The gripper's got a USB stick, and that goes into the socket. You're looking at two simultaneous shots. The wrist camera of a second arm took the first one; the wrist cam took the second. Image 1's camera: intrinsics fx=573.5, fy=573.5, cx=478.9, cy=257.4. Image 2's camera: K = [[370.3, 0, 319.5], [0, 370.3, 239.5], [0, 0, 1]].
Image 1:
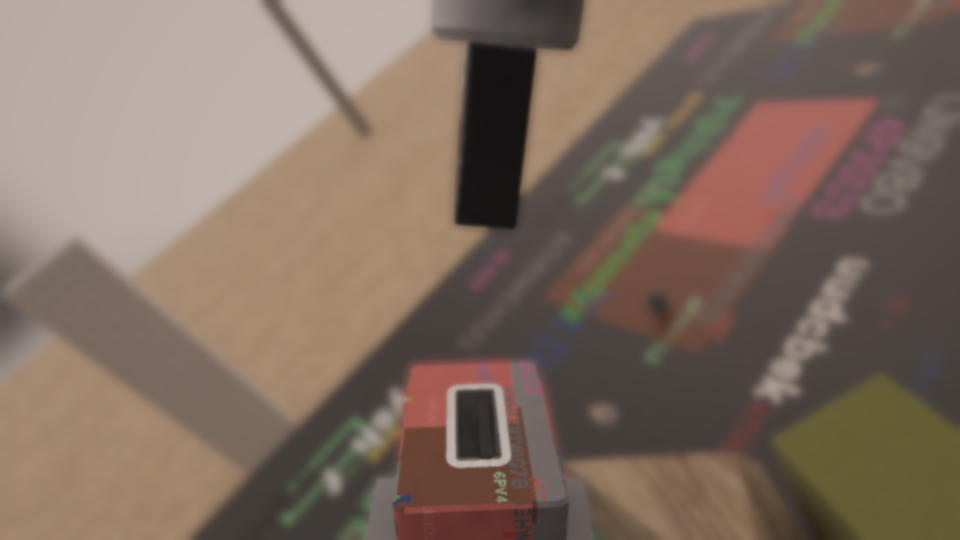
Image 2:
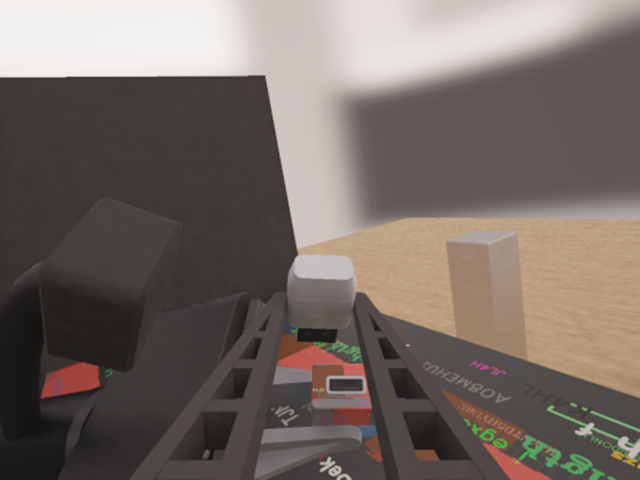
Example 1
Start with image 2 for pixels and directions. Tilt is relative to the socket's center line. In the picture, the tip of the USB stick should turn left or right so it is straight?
right

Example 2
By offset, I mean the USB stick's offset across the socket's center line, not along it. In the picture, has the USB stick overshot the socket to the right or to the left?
It has overshot to the left.

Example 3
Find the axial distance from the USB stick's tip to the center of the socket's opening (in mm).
29.7 mm

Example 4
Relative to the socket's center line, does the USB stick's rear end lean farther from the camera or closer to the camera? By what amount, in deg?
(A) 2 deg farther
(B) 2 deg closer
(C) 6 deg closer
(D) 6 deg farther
C

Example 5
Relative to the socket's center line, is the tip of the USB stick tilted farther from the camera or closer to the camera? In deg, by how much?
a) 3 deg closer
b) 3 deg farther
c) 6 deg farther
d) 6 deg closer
c

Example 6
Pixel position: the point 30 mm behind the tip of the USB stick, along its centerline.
(322, 276)

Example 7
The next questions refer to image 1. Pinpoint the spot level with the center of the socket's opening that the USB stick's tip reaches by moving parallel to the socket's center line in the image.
(485, 492)

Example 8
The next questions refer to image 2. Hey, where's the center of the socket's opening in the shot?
(346, 384)

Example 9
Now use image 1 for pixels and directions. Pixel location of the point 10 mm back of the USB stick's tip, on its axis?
(493, 74)

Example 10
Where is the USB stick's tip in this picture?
(480, 207)

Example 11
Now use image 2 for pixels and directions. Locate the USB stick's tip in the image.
(316, 336)

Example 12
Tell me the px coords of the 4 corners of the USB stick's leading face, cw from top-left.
(297, 329), (335, 330), (335, 343), (296, 342)

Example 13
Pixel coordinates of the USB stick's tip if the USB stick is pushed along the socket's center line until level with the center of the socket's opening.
(316, 385)

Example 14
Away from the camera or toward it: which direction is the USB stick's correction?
Away from the camera.

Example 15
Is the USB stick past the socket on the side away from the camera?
No

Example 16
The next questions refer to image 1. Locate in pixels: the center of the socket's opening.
(476, 421)

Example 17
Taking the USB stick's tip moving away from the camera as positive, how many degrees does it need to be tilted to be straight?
4°

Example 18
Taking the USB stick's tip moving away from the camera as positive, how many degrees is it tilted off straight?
-4°
